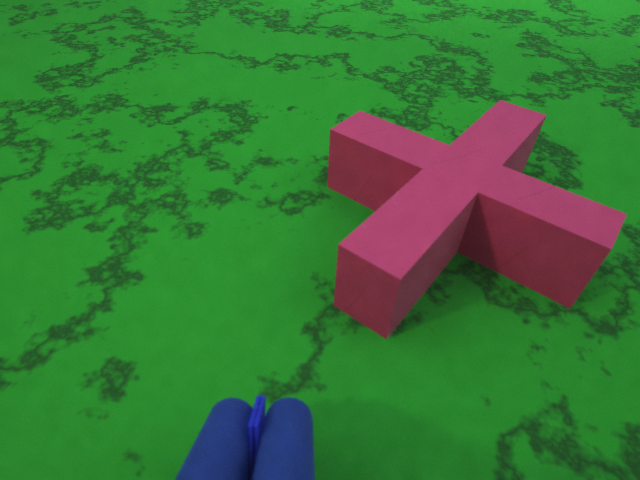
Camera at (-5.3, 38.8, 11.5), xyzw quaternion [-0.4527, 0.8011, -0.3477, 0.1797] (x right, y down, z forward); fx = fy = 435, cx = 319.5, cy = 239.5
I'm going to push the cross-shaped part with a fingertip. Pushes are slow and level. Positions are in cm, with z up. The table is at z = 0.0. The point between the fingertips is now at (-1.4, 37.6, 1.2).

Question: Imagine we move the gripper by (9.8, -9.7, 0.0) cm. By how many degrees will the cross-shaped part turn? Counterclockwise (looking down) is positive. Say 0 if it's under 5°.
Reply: -56
